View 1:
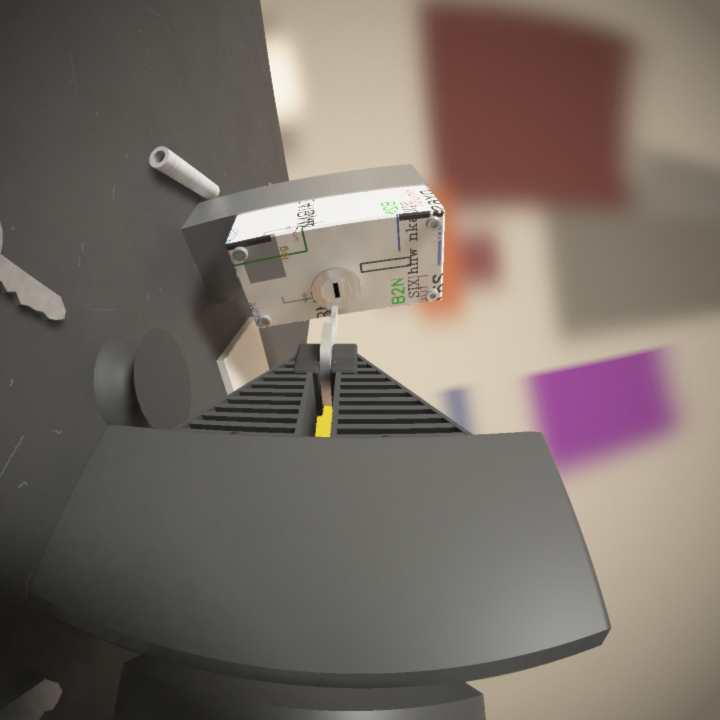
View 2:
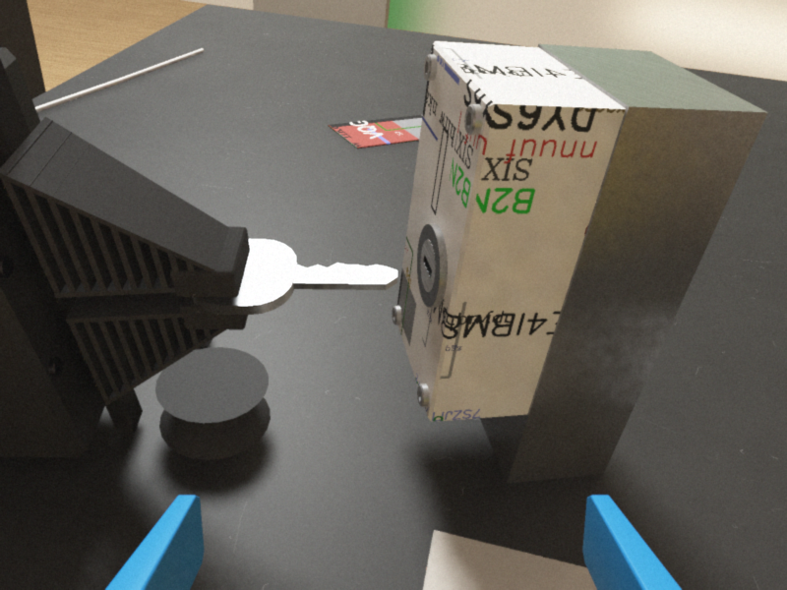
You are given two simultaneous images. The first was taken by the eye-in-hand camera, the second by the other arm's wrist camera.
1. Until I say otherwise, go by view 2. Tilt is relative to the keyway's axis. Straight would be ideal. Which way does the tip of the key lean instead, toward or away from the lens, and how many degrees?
Toward the lens, 12°

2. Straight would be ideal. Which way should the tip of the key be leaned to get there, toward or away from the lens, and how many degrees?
Away from the lens, 12°

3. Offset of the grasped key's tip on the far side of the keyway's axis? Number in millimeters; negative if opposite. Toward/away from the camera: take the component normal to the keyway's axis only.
-1.6

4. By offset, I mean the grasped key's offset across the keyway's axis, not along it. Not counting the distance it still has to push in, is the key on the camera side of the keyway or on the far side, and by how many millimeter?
On the camera side, 1.6 mm.

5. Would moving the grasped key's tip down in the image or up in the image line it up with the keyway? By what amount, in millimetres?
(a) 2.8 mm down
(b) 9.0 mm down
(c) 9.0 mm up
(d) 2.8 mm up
d

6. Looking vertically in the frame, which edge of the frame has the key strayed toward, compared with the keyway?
The bottom edge

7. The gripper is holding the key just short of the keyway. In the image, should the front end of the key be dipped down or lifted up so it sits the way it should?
up

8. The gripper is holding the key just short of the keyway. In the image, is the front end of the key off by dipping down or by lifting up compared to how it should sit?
down

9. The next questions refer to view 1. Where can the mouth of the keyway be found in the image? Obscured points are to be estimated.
(336, 290)

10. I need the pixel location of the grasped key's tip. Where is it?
(335, 307)

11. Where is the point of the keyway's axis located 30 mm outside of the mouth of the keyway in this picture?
(340, 335)

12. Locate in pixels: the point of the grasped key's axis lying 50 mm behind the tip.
(327, 381)

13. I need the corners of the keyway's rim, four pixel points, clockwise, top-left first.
(332, 283), (337, 282), (340, 297), (335, 298)

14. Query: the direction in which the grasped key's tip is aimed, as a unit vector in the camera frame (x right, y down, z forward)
[0.00, -0.60, 0.80]

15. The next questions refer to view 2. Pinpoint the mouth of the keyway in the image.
(427, 265)

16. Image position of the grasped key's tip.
(397, 276)

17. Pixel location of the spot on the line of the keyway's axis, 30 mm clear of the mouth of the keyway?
(317, 268)

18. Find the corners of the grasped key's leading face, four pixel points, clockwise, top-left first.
(397, 270), (397, 276), (397, 282), (397, 276)

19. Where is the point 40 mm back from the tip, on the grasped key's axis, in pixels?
(247, 275)

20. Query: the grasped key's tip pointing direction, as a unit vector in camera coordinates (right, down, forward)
[1.00, 0.01, 0.02]

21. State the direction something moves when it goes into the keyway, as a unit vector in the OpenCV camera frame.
[0.98, -0.03, 0.22]

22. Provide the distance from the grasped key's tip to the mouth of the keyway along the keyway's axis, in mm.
8.9 mm

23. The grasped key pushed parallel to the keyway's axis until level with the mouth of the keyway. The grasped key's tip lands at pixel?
(429, 276)

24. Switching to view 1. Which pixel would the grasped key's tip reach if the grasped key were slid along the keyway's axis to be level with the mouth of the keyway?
(334, 295)
